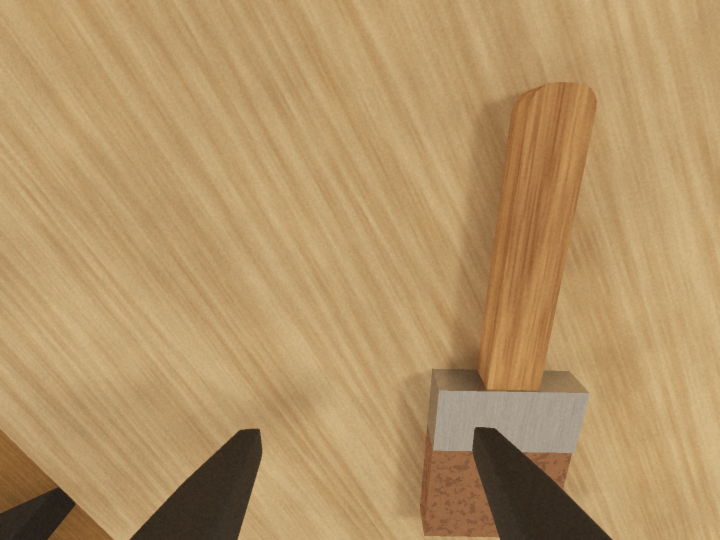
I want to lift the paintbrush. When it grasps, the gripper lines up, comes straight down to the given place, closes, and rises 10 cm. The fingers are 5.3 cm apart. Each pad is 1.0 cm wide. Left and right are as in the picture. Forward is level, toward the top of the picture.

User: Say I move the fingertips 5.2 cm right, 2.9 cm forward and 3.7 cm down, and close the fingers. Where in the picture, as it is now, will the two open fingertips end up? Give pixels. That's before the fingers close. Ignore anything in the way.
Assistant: (445, 281) and (612, 279)

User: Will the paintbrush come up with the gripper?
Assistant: Yes

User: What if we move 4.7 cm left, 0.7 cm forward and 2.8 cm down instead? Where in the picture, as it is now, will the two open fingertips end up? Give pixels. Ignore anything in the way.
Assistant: (136, 354) and (302, 352)

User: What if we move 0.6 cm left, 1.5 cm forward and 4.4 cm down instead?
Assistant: (273, 311) and (424, 310)
